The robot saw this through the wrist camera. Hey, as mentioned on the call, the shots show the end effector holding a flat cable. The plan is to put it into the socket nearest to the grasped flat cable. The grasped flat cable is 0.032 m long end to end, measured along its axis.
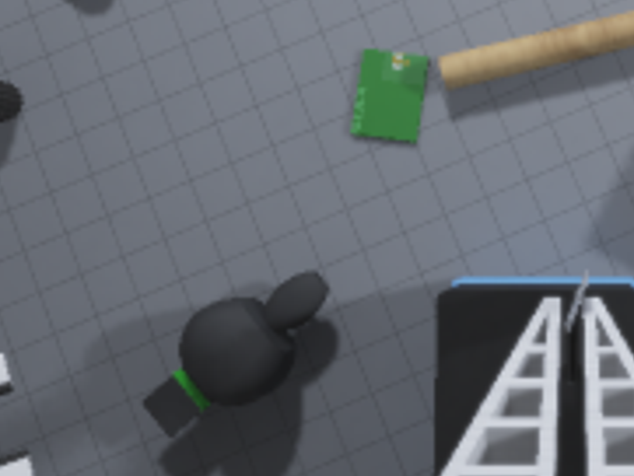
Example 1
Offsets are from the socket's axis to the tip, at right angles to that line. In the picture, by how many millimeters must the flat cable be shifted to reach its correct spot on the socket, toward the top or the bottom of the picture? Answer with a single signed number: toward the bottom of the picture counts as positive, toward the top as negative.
+15 mm

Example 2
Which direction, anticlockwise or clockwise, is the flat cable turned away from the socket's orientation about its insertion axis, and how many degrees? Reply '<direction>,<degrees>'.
clockwise,20

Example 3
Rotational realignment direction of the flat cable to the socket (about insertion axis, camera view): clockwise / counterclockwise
counterclockwise

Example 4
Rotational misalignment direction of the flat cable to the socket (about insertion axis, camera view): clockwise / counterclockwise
clockwise

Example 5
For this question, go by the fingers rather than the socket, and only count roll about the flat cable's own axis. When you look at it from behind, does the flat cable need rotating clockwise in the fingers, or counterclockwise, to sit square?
counterclockwise

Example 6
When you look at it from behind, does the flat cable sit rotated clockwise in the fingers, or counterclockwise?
clockwise

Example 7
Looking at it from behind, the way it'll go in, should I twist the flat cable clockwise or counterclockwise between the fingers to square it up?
counterclockwise
